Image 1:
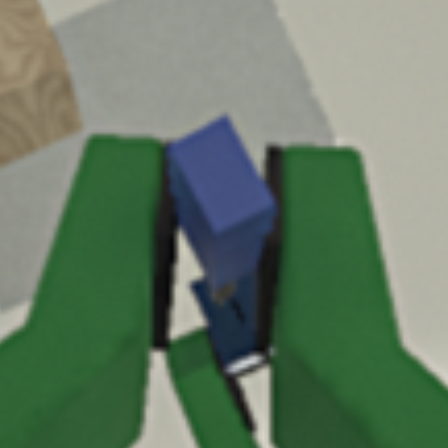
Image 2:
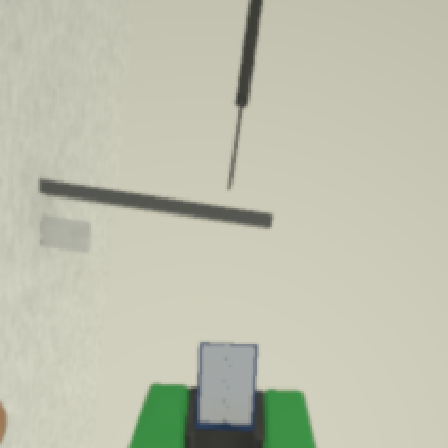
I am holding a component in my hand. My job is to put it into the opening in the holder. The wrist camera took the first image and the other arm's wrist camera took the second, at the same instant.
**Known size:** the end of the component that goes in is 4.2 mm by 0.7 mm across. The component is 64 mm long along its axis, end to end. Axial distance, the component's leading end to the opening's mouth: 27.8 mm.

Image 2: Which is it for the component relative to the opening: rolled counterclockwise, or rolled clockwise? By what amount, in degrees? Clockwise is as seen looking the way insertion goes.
Hard to tell from this view: somewhere between 24° clockwise and 11° counterclockwise. A closer look or another angle would help.
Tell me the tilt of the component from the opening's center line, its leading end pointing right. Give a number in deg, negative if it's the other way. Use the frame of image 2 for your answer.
-6
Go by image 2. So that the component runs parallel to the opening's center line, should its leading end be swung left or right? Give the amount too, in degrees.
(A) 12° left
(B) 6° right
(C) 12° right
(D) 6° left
B
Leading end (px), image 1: [214, 293]
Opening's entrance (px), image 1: [238, 311]
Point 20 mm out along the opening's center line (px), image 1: [229, 298]
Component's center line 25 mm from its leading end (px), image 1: [216, 260]
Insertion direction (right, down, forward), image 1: [0.12, 0.09, 0.99]
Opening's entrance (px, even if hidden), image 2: [228, 344]
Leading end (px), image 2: [229, 187]
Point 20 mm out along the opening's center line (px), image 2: [234, 232]
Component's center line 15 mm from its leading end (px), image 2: [242, 97]
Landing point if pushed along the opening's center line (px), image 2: [221, 344]
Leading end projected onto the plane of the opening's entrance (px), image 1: [229, 312]
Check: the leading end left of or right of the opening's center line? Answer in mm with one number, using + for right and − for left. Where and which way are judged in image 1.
-1.3
